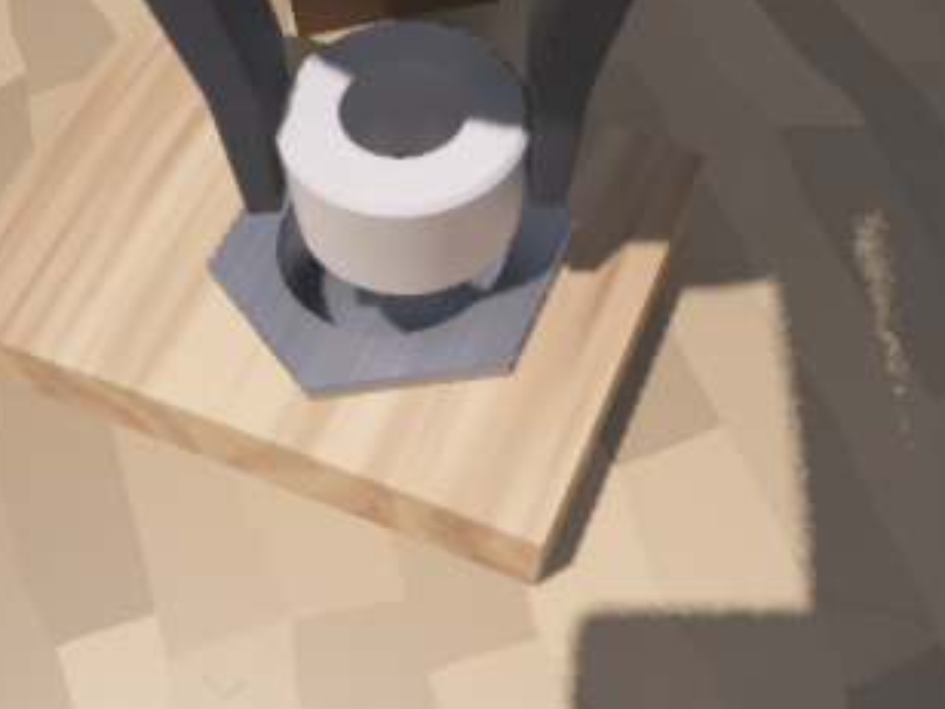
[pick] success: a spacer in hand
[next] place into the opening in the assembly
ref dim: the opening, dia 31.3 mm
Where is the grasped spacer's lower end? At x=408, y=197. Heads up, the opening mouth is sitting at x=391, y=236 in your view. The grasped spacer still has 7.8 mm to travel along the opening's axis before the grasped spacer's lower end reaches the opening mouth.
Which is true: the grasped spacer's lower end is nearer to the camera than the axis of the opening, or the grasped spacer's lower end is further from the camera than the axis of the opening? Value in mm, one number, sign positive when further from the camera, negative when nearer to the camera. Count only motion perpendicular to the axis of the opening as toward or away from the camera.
+0.3
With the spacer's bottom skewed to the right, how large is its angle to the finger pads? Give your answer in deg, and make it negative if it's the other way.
-2
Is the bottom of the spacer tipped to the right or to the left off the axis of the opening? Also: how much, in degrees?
left, 1 deg
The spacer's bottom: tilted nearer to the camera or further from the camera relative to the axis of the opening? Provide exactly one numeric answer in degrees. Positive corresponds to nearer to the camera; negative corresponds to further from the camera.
-5
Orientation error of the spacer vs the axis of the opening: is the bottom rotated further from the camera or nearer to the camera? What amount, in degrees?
further, 5 deg
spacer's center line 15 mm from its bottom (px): x=404, y=128
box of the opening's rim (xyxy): [276, 149, 508, 335]
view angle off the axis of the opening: 36 deg
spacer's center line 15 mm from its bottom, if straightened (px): x=400, y=121
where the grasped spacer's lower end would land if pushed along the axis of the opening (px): x=412, y=231
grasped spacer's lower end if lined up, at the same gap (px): x=386, y=202
